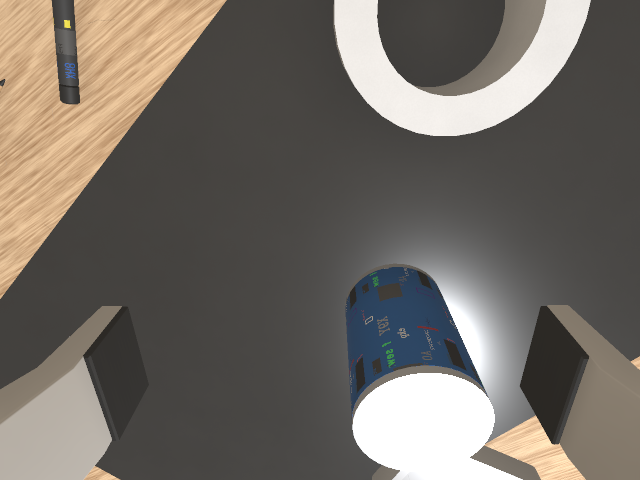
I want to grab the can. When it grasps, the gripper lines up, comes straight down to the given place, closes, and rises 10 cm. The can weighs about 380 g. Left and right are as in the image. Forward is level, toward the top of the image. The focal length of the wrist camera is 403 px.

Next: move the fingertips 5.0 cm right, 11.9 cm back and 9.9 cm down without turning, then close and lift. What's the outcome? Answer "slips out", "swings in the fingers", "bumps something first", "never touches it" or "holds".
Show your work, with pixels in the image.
Open fingertips: (338, 396) and (493, 396)
Their height above the table: 9.0 cm
Way in: clear.
The fingers overlap it by 2.0 cm from their tips.
Width at the pads: 7.3 cm
Once gripped, the pads press on it head-on.
Weight: about 380 g
Center of mass: (405, 354), 0.0 cm horizontally from the middle of where it's gripped
The pads can hold that.
Answer: holds

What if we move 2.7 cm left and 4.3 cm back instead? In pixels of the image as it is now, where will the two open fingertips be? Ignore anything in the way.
(71, 467) and (390, 471)

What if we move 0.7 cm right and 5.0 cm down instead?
(222, 248) and (482, 247)
